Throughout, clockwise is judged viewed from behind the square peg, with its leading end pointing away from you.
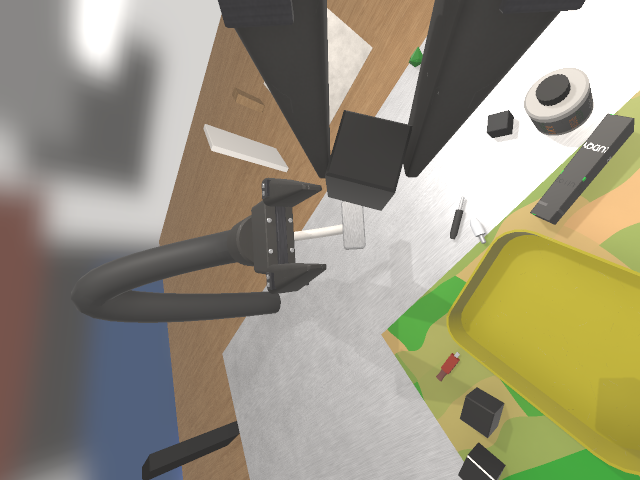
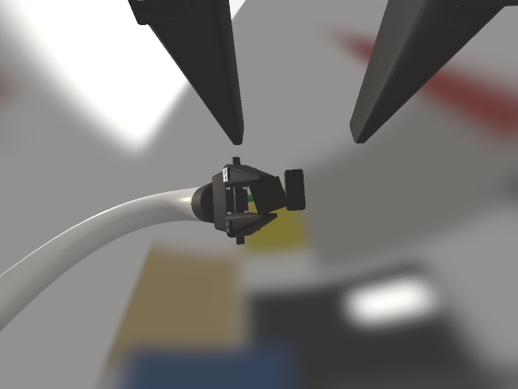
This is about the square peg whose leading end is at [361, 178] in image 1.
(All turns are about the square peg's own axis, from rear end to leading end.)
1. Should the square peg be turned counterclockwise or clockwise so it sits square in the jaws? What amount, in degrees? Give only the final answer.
15.3 degrees counterclockwise
